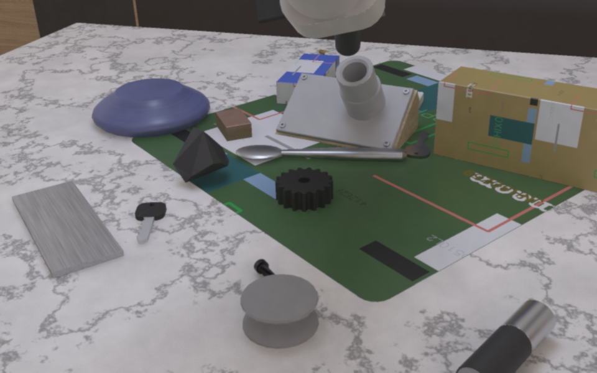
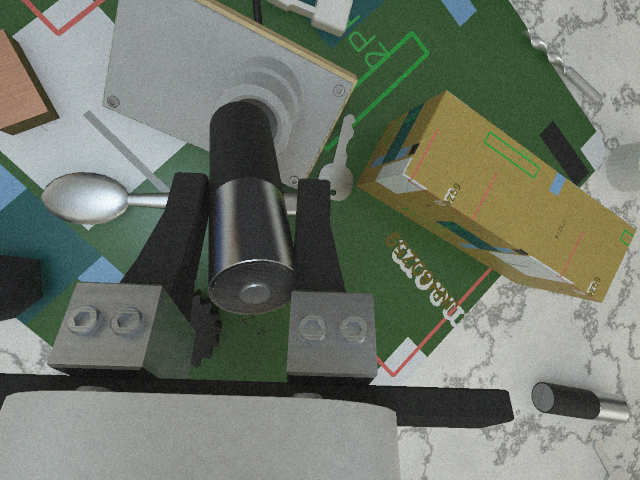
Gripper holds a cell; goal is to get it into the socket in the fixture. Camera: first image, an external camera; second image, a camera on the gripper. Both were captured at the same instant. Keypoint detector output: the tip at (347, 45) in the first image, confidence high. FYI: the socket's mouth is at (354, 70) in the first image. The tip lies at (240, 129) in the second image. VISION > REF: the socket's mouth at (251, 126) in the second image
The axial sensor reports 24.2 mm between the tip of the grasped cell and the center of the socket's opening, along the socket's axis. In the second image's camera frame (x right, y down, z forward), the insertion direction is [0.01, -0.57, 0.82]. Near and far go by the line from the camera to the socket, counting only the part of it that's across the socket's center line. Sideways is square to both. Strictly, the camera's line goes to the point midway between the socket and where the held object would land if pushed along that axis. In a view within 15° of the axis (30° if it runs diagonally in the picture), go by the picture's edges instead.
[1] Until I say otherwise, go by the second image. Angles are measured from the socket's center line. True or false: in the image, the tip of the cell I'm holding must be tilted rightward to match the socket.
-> True
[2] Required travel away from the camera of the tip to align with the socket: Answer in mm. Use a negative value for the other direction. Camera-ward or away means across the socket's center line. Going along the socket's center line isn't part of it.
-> 7
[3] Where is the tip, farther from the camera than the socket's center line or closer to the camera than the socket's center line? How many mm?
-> closer, 7 mm
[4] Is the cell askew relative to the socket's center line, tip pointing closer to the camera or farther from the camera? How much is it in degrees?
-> closer, 5°
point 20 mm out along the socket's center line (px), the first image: (348, 55)
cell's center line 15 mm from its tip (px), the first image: (347, 35)
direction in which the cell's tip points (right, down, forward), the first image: [0.07, 0.32, 0.94]
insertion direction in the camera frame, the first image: [0.28, 0.48, 0.83]
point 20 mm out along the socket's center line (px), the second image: (242, 144)
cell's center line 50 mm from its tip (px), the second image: (249, 229)
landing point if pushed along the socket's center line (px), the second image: (251, 108)
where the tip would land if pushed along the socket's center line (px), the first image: (354, 63)
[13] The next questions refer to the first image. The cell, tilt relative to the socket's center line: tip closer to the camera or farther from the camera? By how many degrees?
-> farther, 14°
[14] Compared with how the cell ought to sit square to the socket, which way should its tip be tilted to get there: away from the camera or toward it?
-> Toward it
